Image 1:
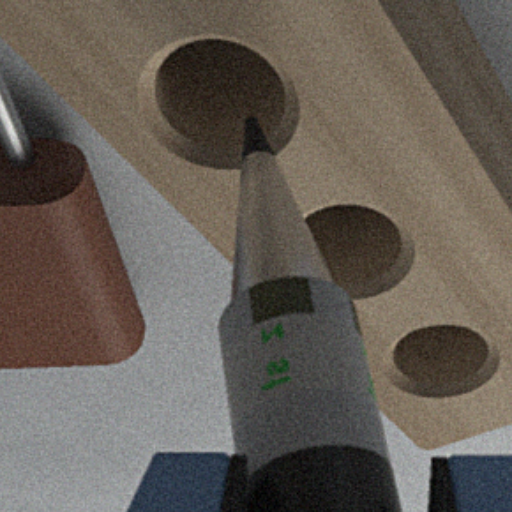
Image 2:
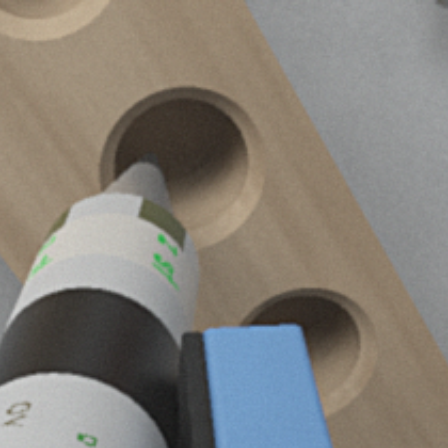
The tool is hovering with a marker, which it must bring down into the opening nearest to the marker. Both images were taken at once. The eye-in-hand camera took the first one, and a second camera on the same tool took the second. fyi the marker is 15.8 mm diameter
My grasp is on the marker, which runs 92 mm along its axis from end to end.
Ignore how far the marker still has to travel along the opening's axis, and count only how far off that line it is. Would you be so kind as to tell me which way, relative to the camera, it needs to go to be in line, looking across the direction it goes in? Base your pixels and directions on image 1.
Toward the camera

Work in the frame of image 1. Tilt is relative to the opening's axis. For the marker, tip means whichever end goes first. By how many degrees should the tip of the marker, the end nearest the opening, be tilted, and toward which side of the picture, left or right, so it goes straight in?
10° to the right

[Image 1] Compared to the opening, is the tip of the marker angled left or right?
Left.
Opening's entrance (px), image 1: [219, 106]
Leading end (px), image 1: [251, 120]
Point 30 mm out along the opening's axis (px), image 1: [201, 280]
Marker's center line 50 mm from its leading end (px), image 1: [308, 435]
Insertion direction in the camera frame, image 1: [-0.01, -0.85, 0.52]
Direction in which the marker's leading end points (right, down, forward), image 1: [-0.18, -0.85, 0.50]
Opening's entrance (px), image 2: [182, 172]
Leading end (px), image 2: [150, 159]
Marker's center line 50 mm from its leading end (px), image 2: [99, 341]
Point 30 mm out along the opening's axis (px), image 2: [212, 270]
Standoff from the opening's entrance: 0 mm
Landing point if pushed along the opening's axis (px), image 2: [150, 158]
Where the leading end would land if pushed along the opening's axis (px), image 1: [251, 119]
